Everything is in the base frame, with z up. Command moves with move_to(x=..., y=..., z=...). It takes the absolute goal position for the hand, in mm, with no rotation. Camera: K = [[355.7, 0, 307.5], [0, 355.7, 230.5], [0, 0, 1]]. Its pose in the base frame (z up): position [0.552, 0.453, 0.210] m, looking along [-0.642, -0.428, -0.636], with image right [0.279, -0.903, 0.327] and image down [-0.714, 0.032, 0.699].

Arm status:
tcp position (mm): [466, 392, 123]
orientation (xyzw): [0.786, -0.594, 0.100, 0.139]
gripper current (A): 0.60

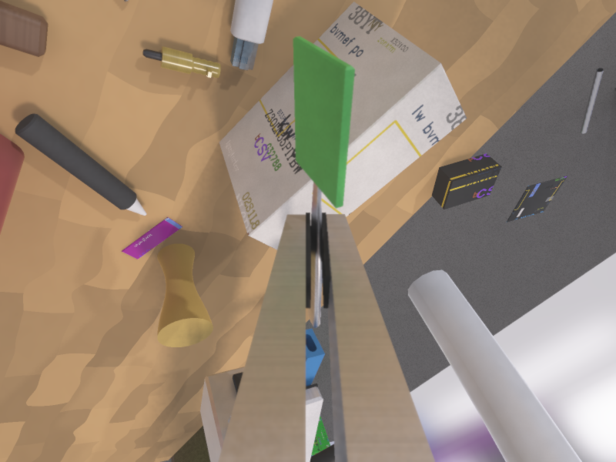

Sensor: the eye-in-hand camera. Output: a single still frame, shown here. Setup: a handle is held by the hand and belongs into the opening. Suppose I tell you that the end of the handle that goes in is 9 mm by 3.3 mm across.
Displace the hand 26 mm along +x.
move_to(x=492, y=392, z=123)

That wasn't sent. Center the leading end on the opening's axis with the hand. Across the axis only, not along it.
move_to(x=466, y=391, z=125)

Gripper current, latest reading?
0.60 A
